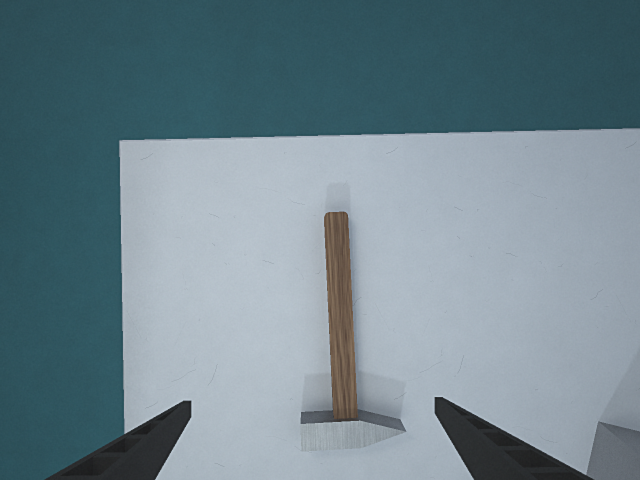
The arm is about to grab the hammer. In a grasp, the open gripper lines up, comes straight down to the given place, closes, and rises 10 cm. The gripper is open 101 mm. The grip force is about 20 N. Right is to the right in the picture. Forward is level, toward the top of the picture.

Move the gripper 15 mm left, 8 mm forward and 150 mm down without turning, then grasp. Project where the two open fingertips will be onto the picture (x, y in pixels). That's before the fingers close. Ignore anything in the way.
[233, 319] and [356, 318]

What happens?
It swings in the fingers, since they grip too far from its center of mass.
